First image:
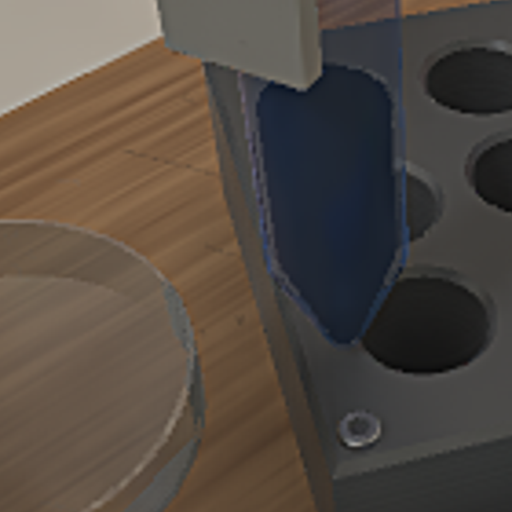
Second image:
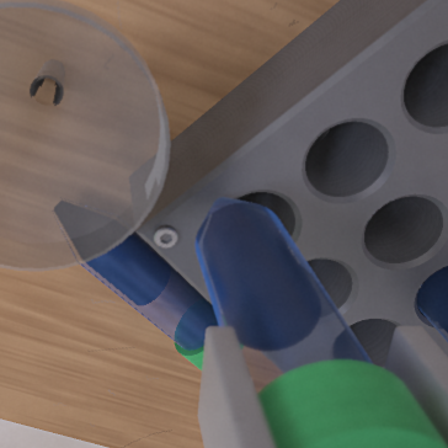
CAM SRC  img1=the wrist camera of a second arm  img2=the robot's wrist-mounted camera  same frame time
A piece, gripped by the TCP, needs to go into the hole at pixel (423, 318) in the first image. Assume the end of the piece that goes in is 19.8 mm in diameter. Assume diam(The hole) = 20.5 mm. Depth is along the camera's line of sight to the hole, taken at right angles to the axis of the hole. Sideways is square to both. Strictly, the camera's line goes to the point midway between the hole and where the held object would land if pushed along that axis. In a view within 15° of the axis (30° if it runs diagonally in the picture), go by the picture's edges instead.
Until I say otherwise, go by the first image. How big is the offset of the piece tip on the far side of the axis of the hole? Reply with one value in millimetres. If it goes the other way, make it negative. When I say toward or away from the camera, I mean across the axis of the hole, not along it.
-5.1
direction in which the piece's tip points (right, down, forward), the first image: [0.00, 0.65, 0.76]
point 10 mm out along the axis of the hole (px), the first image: [422, 272]
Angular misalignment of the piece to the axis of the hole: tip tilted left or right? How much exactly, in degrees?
0 degrees
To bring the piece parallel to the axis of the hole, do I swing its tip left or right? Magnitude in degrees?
0 degrees
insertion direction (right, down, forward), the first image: [0.00, 0.65, 0.76]
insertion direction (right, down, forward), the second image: [0.00, -0.41, 0.91]
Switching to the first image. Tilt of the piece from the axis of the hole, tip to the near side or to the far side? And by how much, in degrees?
0 degrees
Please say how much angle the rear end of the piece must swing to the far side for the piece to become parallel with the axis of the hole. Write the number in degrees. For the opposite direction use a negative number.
0
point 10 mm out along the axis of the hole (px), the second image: [268, 249]
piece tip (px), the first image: [344, 337]
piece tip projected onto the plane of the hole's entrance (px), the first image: [345, 346]
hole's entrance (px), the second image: [257, 229]
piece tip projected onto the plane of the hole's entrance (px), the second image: [220, 201]
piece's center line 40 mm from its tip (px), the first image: [325, 125]
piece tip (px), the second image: [222, 205]
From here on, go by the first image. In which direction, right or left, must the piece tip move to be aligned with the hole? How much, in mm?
right, 12.1 mm
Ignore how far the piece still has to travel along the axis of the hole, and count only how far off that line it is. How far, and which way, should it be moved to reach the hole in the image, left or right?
12.1 mm right
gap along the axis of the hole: 2.2 mm
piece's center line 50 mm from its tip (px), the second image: [286, 340]
